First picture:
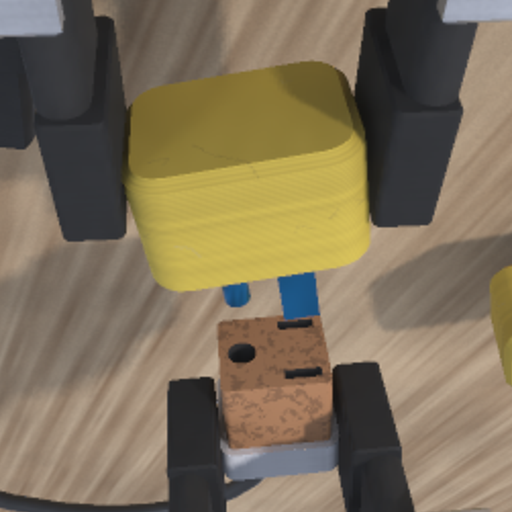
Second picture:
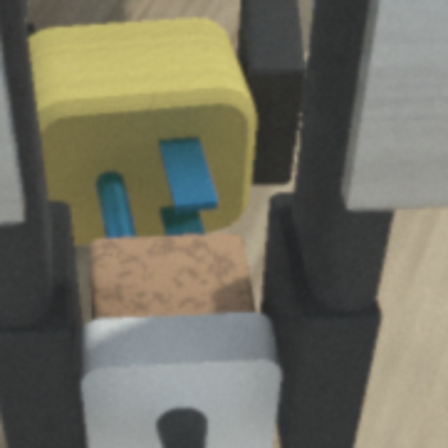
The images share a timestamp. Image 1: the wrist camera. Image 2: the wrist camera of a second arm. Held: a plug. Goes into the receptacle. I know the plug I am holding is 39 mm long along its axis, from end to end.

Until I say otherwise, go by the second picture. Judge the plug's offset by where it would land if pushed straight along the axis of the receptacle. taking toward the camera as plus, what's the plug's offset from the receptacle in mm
-2.2 mm

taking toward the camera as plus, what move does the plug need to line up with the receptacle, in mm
+2.2 mm

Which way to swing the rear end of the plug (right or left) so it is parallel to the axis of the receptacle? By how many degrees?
right, 5°

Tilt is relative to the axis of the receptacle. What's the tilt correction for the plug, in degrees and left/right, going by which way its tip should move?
5° left

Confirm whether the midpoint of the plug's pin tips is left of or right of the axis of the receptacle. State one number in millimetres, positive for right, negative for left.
0.0

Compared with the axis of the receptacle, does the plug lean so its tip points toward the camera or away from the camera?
away

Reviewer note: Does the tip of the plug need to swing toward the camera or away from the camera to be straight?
The tip needs to swing 4° toward the camera.
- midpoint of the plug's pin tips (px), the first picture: x=269, y=294
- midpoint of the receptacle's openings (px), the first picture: x=272, y=350
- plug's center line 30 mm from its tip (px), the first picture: x=245, y=163
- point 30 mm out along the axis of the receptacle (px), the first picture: x=265, y=226
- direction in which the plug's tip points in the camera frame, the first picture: [0.14, 0.70, 0.70]
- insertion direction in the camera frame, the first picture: [0.06, 0.75, 0.65]
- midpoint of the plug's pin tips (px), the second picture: x=162, y=246
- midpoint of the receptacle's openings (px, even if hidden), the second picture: x=167, y=289
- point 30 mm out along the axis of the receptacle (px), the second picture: x=154, y=166
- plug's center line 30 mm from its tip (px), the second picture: x=134, y=126
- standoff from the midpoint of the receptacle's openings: 12.5 mm
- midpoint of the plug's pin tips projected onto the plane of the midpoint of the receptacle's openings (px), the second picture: x=168, y=301
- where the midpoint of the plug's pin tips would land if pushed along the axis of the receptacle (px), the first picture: x=272, y=342

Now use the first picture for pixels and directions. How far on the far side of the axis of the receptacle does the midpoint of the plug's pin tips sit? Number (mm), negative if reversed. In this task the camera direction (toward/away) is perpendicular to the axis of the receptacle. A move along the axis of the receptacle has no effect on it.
2.2

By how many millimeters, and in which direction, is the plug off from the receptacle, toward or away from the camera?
2.2 mm away from the camera
